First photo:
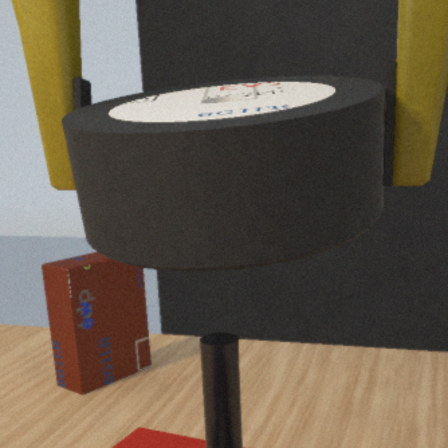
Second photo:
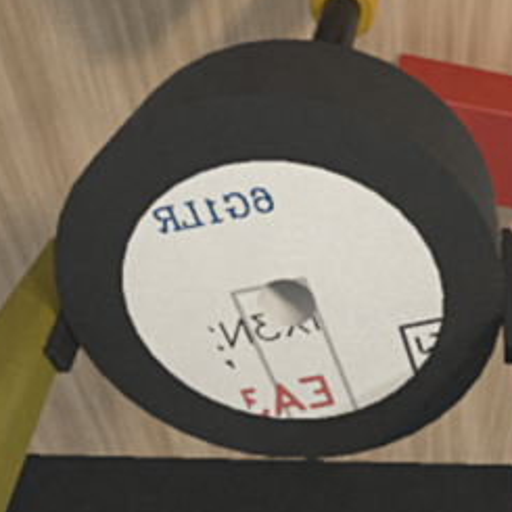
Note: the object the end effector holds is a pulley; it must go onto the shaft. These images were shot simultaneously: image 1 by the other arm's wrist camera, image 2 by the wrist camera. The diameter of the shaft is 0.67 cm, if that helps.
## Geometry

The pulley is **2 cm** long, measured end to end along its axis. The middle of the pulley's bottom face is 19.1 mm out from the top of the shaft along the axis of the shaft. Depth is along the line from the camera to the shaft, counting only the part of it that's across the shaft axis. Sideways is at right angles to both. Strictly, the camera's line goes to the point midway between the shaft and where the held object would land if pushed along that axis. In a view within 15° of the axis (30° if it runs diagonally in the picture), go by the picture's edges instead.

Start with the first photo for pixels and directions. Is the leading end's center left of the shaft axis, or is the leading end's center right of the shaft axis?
right

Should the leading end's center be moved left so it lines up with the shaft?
yes

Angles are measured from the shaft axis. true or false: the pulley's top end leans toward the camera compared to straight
true

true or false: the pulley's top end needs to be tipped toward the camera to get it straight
false

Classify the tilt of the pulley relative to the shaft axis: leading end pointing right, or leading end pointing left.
right

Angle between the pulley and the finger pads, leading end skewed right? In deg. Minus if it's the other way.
+1

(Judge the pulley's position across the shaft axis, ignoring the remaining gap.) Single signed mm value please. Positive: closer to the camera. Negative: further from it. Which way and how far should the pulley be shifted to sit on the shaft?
11.5

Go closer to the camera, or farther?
Closer.

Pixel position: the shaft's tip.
(219,338)

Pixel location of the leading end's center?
(233,216)

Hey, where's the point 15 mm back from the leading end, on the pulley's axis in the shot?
(224,131)

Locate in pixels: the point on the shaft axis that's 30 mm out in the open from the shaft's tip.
(210,159)

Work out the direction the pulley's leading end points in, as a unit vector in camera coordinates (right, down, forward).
[0.09, 0.89, 0.45]

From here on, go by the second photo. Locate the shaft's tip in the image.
(322,78)

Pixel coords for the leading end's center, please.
(311,221)

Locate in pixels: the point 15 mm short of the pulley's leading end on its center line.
(293,279)

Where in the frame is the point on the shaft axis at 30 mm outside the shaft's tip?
(288,199)

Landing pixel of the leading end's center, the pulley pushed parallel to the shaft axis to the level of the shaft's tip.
(329,146)

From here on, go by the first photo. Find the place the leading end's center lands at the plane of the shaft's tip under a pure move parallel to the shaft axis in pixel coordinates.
(237,317)
